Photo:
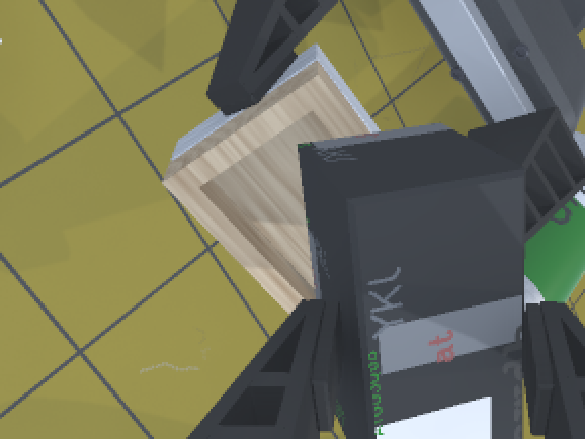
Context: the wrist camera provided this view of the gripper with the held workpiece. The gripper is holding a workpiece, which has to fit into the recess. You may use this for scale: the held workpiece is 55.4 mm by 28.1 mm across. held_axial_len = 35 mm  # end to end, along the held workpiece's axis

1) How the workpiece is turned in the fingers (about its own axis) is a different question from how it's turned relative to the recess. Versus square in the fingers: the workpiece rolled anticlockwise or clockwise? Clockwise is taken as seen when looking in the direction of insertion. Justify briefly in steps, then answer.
Across its leading end, its midline runs from [317, 277] to [439, 252]
Square in the fingers, that would run from [316, 274] to [439, 255]
So it's rolled about 3° anticlockwise
Final answer: Anticlockwise

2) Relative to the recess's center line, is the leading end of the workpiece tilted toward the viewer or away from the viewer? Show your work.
Leading end at [380, 265]
30 mm back along its center line: [436, 334]
If it were straight, that would be at [396, 362]
The difference has a component of 18.6 px toward the viewer
At about 4.63 px/mm, that's 18.6 / 4.63 = 4.0 mm
Its rear end leans asin(4.0 / 30) = 8° that way, so its leading end points away from the viewer
Final answer: Away

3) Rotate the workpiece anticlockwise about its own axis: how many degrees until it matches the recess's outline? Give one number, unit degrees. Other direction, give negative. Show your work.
Across its leading end, its midline runs from [317, 277] to [439, 252]
Matched to the recess, that would run from [329, 306] to [429, 224]
So it's rolled about 31° clockwise
Final answer: 31

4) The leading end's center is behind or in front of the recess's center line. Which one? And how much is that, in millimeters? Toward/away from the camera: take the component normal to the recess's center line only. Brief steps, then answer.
Leading end at [380, 265], recess at [335, 244]
Gap along the axis ≈ 13.8 mm
Pushed straight in, it lands at [374, 230]
Its miss has a component of 9.2 px toward the viewer
Scale that way ≈ 3.88 px/mm
Offset = 9.2 / 3.88 = 2.4 mm
Final answer: In front, 2.4 mm
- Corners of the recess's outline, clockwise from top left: [198, 187], [312, 110], [455, 294], [354, 353]
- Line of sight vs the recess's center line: 31°
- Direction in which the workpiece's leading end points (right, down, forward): [-0.33, -0.35, 0.88]
